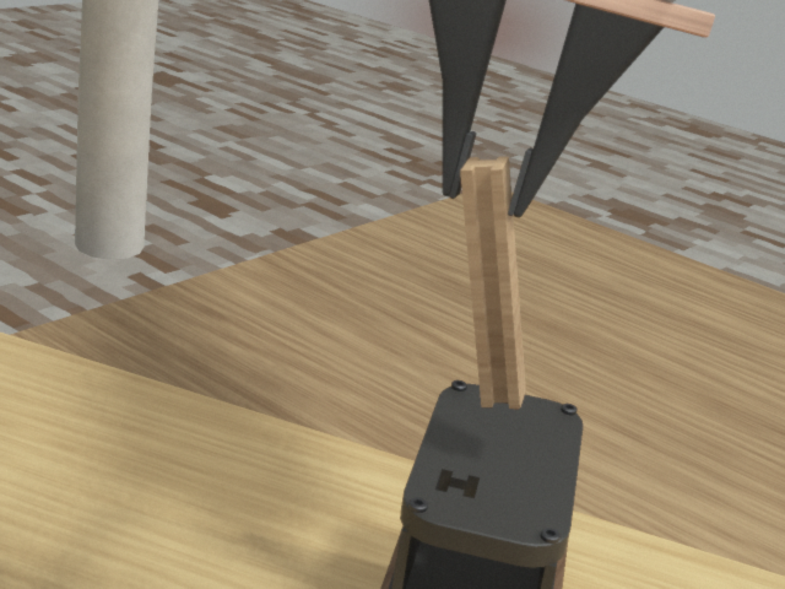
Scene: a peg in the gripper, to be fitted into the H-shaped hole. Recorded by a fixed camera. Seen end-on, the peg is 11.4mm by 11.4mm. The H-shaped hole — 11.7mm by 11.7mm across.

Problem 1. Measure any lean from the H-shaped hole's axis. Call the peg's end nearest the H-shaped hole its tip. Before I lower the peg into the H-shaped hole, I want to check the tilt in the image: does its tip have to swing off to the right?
No
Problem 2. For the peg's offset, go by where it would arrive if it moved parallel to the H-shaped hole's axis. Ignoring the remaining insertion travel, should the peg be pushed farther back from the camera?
No.
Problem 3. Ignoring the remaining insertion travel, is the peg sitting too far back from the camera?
Yes.
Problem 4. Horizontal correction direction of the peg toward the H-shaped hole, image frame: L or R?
L
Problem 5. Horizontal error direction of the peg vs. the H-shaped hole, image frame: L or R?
R
